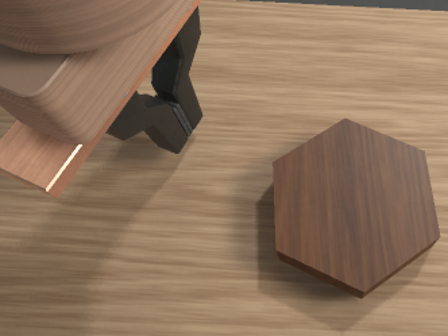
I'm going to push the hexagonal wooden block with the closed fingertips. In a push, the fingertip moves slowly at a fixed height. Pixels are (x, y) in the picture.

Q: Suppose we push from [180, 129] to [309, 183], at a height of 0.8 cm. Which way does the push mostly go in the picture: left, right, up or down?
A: right

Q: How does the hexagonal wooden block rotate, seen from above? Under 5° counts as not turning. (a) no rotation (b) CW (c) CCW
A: a
